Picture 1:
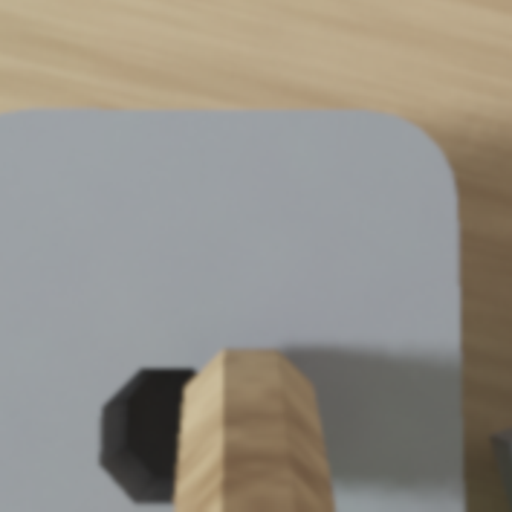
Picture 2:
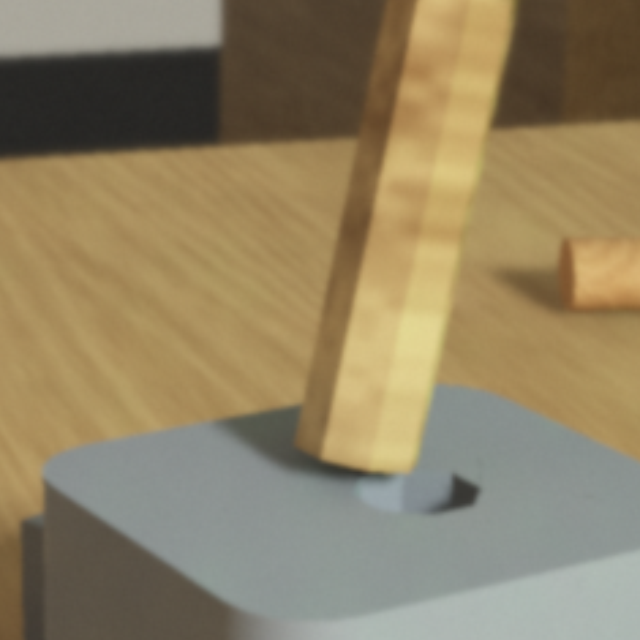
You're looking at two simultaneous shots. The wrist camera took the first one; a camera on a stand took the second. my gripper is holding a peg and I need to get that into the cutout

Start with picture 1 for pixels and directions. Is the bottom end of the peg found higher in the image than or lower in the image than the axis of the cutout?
higher

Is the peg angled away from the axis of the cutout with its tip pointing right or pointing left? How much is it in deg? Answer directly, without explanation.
1° left

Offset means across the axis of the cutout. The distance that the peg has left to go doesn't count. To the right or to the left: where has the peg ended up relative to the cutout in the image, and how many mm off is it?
To the right, 7.8 mm

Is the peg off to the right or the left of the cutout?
It's off to the right.

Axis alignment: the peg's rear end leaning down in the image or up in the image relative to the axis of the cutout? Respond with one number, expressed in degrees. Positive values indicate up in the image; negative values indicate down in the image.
-13
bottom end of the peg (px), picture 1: [249, 413]
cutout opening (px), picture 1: [164, 435]
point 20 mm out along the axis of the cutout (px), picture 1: [151, 447]
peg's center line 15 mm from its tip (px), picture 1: [251, 463]
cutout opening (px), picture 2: [416, 491]
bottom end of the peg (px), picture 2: [355, 455]
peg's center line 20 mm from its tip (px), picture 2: [397, 259]
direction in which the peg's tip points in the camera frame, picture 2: [-0.20, 0.96, 0.20]
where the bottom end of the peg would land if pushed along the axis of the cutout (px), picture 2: [355, 470]
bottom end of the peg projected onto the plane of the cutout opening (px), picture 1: [249, 412]

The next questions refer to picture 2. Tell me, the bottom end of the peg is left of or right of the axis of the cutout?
left

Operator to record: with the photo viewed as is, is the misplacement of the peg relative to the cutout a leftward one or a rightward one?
Leftward
